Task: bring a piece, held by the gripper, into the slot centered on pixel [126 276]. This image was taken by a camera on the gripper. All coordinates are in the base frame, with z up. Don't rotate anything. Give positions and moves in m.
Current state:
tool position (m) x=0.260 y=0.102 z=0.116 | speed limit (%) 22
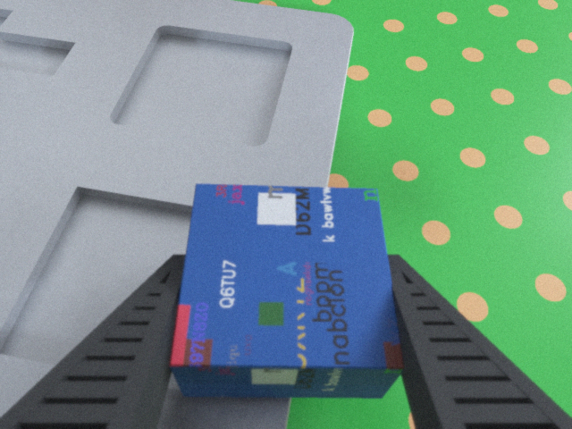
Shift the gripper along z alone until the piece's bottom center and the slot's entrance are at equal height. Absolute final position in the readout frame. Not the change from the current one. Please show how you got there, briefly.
Now at x=0.260 y=0.102 z=0.116
Move by x=0.000 y=0.000 z=-0.003
x: 0.260 + 0.000 = 0.260
y: 0.102 + 0.000 = 0.102
z: 0.116 - 0.003 = 0.113
=> x=0.260 y=0.102 z=0.113
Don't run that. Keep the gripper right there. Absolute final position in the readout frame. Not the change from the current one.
x=0.260 y=0.102 z=0.116
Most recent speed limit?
22%
